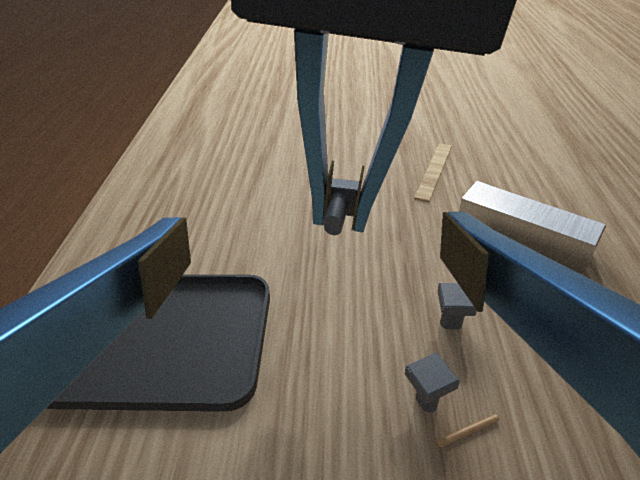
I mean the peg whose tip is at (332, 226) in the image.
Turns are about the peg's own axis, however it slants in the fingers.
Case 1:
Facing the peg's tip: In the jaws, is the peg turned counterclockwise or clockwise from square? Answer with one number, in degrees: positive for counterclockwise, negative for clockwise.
+7
